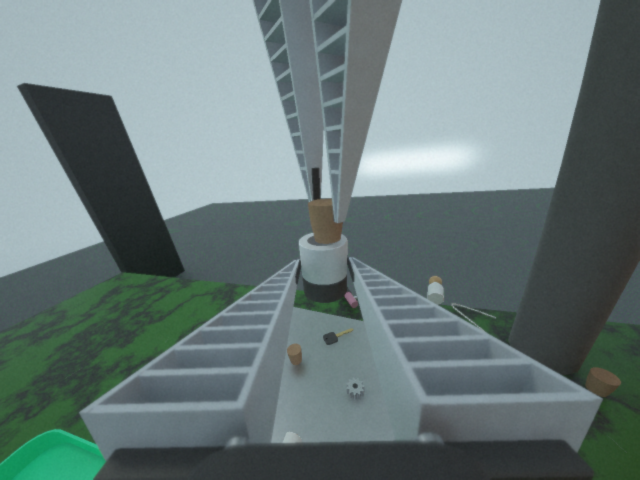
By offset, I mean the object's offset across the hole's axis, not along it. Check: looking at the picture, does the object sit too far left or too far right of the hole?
Too far right
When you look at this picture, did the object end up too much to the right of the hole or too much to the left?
right
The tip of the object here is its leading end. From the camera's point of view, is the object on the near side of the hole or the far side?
The near side.
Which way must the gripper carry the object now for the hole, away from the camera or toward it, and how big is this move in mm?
Away from the camera, 3.1 mm.
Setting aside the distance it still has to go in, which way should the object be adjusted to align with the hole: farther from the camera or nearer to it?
Farther
